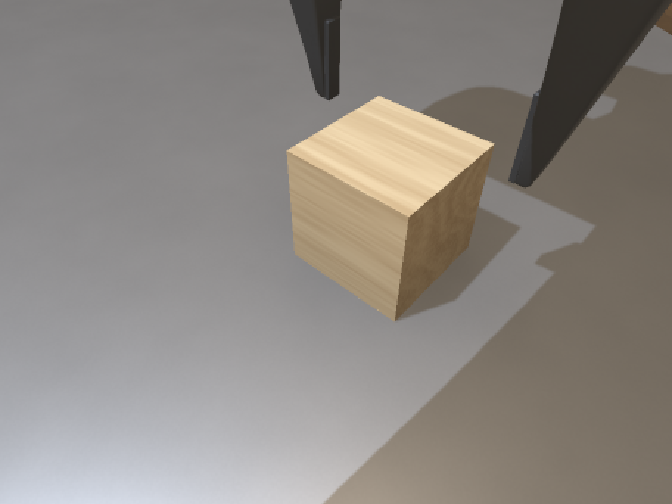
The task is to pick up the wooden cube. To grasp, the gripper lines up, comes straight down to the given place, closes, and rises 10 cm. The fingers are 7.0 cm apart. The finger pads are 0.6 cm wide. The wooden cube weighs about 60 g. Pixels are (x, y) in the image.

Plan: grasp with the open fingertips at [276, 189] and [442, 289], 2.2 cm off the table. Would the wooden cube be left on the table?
No.
